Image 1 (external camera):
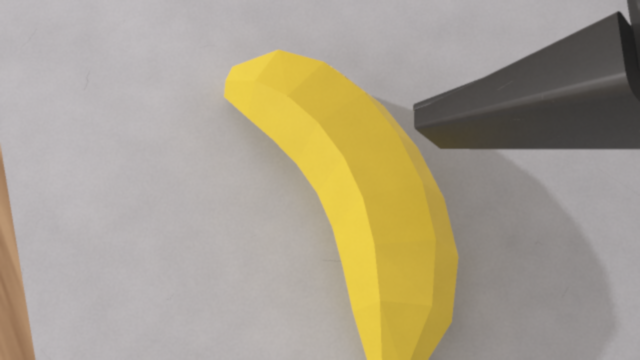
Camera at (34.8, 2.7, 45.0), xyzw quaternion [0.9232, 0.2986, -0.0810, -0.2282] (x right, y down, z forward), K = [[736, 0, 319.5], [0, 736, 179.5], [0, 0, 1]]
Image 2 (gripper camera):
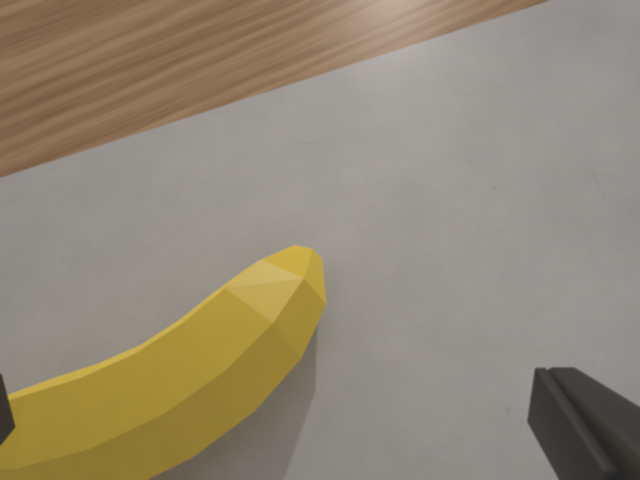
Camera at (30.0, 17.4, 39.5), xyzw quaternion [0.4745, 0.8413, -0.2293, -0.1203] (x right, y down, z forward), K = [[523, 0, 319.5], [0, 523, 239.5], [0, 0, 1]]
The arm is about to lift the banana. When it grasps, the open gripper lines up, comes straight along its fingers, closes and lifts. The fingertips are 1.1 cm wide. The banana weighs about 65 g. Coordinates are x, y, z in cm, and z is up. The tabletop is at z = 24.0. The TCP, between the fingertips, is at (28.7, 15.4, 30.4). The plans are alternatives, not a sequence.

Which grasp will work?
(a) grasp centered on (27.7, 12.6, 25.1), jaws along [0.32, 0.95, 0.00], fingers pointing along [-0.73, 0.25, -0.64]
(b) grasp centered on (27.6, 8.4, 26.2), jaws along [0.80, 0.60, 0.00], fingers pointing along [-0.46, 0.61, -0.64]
(a)

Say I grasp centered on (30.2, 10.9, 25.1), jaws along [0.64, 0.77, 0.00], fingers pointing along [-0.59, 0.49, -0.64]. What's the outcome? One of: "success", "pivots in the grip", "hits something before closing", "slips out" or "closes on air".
success

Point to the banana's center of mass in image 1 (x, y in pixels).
(353, 178)
